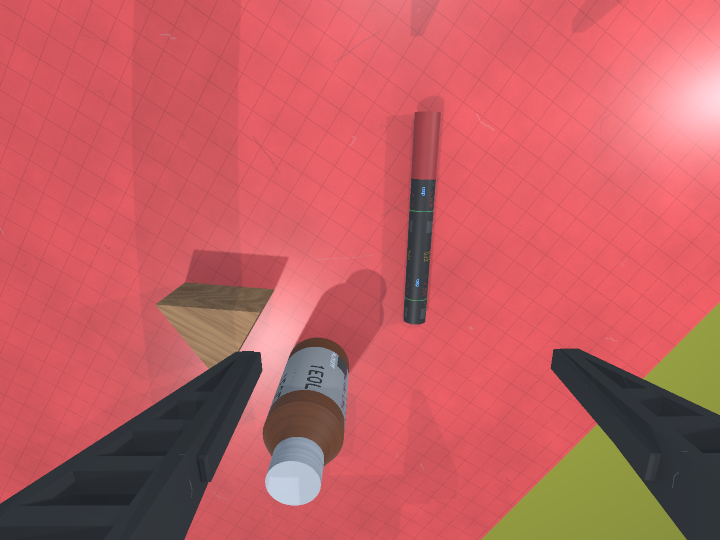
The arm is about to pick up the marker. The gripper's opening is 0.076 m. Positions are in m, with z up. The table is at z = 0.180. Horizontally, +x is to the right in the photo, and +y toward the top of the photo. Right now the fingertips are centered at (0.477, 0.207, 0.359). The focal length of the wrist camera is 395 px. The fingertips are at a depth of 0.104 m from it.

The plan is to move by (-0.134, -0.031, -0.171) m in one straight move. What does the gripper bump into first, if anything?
Nothing

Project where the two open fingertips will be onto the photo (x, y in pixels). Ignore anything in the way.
(136, 274) and (243, 272)

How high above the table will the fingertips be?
0.008 m

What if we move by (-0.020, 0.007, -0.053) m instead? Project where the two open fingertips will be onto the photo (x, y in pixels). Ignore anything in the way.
(244, 273) and (440, 271)

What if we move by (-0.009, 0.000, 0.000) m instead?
(226, 360) and (514, 358)

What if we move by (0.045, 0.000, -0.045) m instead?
(412, 299) and (618, 297)

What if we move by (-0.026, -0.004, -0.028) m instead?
(206, 329) and (432, 327)

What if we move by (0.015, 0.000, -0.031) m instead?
(329, 314) and (554, 311)

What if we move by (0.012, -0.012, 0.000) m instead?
(310, 399) and (591, 397)

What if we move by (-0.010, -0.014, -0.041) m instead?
(264, 338) and (469, 336)

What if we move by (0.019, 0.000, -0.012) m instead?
(337, 340) and (598, 337)
